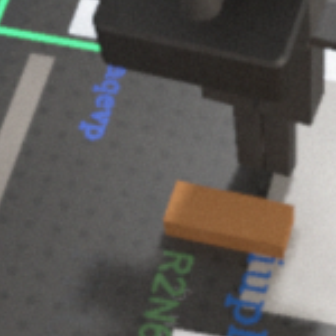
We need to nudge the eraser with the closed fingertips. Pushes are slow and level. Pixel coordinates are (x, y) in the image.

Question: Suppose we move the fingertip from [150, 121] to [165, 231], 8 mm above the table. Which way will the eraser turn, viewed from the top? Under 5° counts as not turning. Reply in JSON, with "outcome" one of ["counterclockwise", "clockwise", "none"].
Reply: {"outcome": "counterclockwise"}
